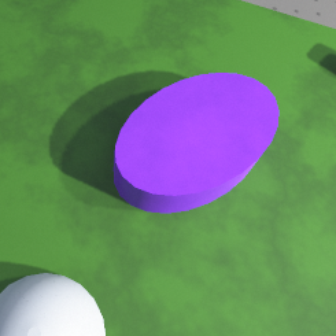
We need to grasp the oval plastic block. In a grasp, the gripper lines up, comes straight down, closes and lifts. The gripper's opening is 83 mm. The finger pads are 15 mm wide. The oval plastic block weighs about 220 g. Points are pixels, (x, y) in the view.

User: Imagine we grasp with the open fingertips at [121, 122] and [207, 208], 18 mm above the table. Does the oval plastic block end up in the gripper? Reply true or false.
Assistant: true
